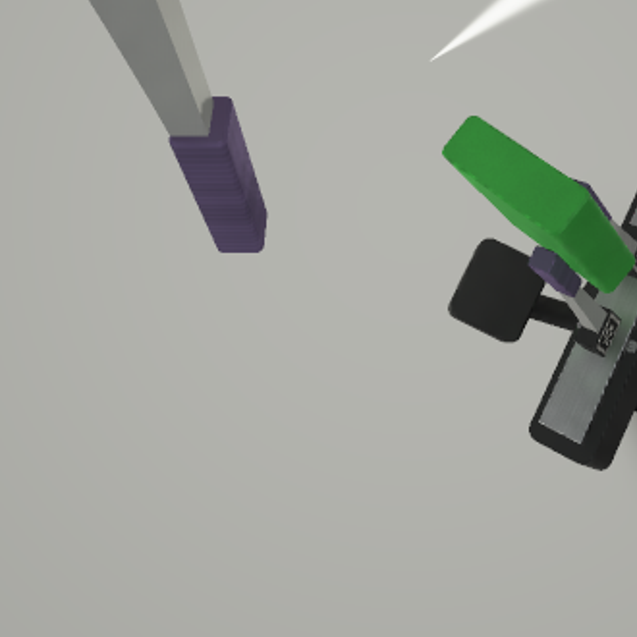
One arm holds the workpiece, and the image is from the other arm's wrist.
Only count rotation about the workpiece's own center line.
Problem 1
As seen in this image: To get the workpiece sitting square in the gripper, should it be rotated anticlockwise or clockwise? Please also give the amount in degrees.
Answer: anticlockwise, 15°
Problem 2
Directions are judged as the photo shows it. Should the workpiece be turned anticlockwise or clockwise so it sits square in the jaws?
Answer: anticlockwise
